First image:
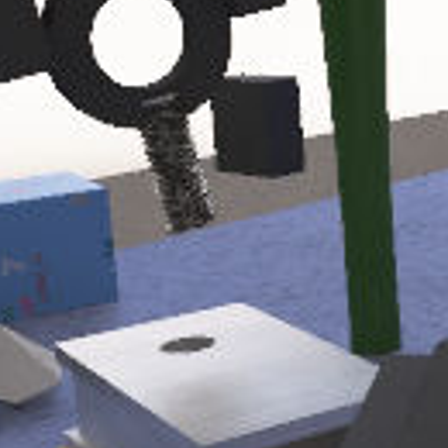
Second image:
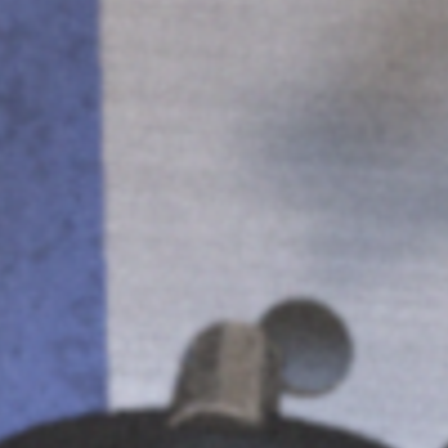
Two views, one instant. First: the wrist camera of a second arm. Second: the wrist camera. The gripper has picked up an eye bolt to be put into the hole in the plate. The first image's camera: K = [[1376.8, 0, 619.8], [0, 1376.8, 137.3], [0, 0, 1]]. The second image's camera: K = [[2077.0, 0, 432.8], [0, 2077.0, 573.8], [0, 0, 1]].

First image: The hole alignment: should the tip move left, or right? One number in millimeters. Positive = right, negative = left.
-3
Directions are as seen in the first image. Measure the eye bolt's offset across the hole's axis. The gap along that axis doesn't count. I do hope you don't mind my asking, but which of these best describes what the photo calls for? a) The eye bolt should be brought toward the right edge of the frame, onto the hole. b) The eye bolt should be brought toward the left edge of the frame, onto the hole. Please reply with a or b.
b
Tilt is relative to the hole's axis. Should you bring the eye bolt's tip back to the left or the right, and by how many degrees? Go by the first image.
The left, 9.6°
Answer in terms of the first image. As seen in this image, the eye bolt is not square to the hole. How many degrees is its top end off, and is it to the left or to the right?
9.6 degrees, to the left
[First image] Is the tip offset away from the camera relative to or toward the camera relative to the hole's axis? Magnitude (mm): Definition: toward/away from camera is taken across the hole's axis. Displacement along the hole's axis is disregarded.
4 mm toward
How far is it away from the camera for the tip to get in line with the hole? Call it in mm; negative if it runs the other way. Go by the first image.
4
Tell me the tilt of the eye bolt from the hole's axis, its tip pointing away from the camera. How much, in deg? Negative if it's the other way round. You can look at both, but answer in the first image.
3.9
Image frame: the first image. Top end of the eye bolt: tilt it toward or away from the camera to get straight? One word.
away
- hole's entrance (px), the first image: x=187, y=344
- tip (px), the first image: x=192, y=226
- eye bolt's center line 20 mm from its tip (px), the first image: x=165, y=129
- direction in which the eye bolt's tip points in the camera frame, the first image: [0.17, 0.94, 0.28]
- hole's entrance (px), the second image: x=302, y=348
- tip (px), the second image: x=233, y=369
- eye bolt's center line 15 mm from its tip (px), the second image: x=223, y=418
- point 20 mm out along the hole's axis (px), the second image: x=259, y=404
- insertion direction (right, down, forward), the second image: [0.15, -0.37, 0.92]
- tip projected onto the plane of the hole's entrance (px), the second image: x=291, y=302
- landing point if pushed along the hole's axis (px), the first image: x=203, y=348
